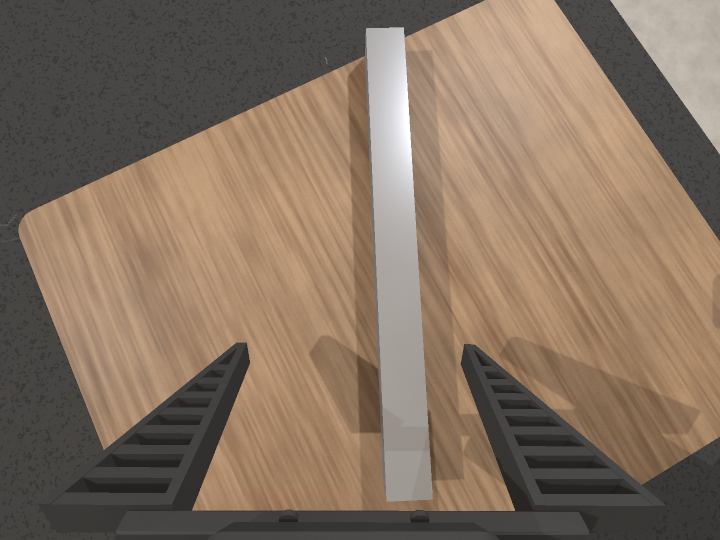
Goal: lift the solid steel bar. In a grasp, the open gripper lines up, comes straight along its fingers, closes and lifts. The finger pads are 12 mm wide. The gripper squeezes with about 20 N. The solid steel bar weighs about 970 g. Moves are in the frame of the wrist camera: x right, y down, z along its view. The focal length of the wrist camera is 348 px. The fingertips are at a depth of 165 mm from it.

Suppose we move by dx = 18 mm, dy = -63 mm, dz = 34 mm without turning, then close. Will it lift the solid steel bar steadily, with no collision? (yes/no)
yes

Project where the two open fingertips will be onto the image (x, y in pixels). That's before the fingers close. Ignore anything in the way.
(298, 228) and (476, 230)

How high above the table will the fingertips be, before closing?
10 mm
